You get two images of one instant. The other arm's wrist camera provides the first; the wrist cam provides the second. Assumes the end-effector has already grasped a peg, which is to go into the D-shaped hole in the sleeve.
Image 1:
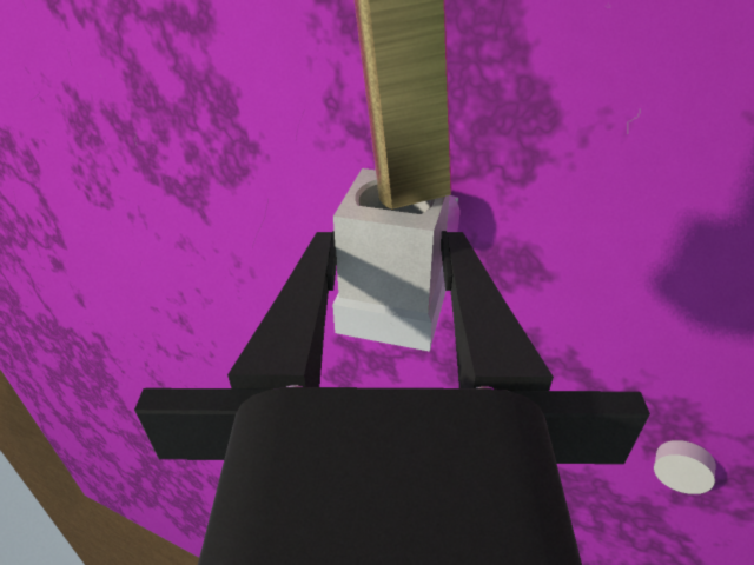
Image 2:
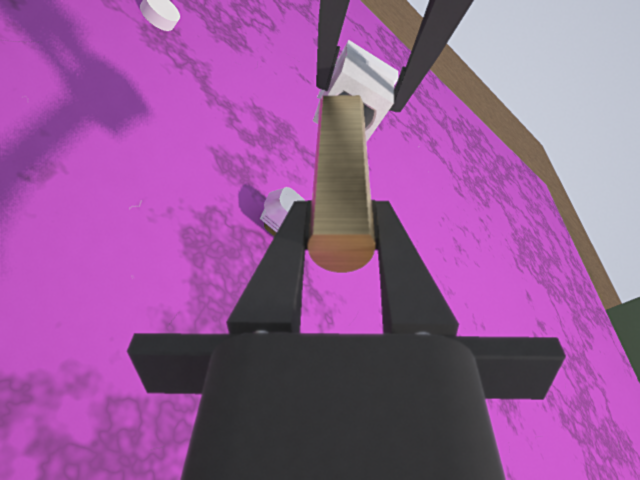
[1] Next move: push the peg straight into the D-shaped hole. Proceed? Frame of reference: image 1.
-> No. Tilt the peg's back end 6 degrees right, pivoting on its tip. Roll it 31 degrees clockwise, as seen from its back end. Move the peg 5.4 mm left and 1.6 mm farther from the camera. Then push it straight in.
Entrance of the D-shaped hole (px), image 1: (394, 197)
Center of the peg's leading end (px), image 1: (415, 192)
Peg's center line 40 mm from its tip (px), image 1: (402, 36)
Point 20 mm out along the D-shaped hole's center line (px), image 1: (395, 128)
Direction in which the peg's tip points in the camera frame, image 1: [0.11, 0.78, 0.61]
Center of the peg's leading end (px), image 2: (341, 107)
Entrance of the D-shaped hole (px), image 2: (352, 112)
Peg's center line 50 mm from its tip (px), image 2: (341, 167)
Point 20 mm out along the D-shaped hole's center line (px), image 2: (348, 131)
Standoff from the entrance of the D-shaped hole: 2.6 mm
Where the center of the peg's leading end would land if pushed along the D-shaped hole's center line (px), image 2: (341, 105)
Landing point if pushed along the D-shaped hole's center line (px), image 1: (414, 200)
